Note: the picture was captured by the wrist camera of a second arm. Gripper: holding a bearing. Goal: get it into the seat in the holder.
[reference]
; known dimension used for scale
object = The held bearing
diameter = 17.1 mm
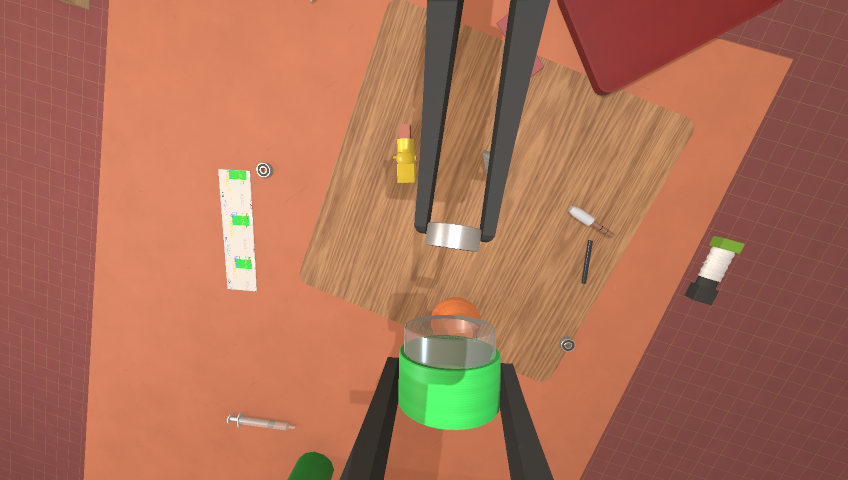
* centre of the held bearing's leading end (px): (451, 248)
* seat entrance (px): (449, 325)
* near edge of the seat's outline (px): (449, 333)
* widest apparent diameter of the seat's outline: 55 px
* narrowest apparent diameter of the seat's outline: 15 px
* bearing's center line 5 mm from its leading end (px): (453, 232)
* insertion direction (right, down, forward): [-0.02, 1.00, -0.01]
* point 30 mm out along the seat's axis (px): (451, 232)
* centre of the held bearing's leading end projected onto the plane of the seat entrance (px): (450, 328)
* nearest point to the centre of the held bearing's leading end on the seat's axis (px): (451, 248)
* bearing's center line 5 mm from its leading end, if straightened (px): (451, 232)
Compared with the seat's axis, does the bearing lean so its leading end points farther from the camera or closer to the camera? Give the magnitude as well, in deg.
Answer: 1.9 deg closer
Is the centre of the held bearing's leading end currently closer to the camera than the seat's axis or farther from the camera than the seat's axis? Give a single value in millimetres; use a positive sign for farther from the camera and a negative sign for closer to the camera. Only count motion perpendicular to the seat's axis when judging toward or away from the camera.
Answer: -3
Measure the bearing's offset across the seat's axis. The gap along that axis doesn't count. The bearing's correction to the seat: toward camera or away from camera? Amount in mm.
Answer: Away from camera, 3 mm.
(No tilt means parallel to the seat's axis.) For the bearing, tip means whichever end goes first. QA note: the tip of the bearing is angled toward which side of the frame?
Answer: Left
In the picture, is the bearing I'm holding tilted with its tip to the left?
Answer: Yes
